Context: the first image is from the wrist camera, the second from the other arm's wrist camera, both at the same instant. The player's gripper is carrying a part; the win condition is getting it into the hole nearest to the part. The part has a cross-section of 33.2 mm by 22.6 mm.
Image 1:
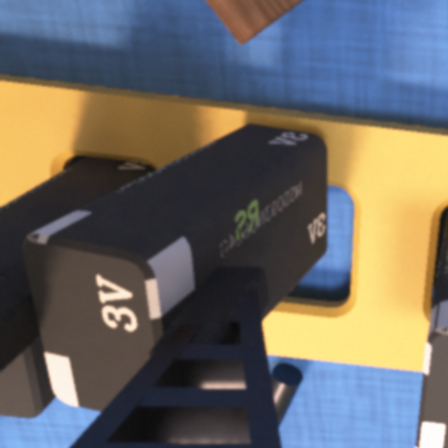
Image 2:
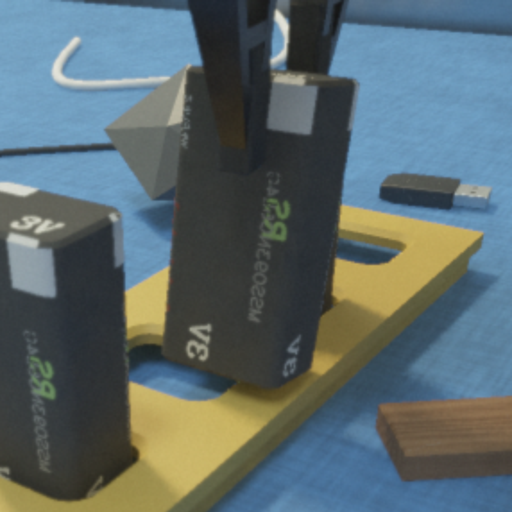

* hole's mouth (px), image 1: x=301, y=249
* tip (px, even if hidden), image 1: x=286, y=191
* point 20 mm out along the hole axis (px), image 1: x=278, y=288
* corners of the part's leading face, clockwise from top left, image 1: x=244, y=124, x=325, y=137, x=325, y=254, x=250, y=240
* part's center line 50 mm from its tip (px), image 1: x=157, y=290
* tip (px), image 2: x=236, y=363
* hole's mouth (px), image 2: x=171, y=359
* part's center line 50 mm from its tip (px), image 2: x=263, y=148
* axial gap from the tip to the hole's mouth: 2.5 mm
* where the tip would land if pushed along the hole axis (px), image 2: x=235, y=372
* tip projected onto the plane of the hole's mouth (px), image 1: x=289, y=187
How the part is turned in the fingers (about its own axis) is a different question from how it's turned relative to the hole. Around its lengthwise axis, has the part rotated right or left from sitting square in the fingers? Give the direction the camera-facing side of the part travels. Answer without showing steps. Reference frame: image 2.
left
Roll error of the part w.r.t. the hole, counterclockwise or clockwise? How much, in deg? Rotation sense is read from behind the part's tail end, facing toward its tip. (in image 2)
counterclockwise, 1.2°
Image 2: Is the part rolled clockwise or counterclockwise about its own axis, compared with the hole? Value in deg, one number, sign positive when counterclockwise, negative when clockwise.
1.2
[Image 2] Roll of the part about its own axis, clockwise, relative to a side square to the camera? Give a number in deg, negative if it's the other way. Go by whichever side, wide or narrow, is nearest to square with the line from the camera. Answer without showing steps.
27.2
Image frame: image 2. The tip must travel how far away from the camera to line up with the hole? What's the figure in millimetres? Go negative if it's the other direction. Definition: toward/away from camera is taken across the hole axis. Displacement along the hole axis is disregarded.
6.6
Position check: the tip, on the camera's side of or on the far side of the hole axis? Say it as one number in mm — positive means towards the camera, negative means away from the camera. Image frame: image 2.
6.6
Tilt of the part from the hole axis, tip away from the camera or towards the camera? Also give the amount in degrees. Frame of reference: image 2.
towards, 8.7°
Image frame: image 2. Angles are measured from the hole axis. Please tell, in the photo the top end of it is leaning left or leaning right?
right
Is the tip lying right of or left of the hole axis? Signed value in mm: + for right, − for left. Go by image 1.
-1.1
